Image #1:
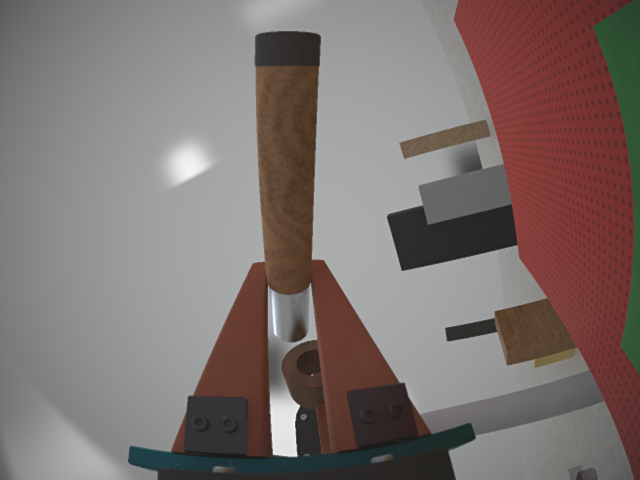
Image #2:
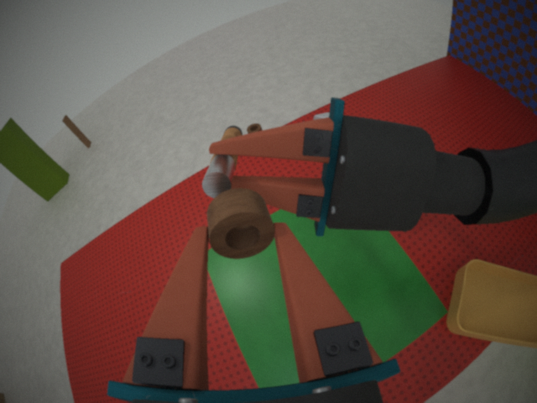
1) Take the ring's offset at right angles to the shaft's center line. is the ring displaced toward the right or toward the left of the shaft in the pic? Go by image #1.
toward the right
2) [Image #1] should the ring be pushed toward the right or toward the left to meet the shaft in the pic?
toward the left
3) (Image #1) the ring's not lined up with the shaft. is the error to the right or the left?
to the right
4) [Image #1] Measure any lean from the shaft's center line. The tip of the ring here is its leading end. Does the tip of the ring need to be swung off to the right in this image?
Yes.
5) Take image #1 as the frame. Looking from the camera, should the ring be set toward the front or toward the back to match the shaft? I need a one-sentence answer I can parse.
It should be set toward the back.
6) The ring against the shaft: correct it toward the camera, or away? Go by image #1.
away
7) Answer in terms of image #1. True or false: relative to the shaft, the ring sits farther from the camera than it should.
False
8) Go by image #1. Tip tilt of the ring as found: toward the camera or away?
As found, the tip is tilted 11° away from the camera.
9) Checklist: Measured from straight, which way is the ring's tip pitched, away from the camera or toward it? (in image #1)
The tip is pitched 11° away from the camera.
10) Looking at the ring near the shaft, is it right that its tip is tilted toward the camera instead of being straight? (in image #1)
No
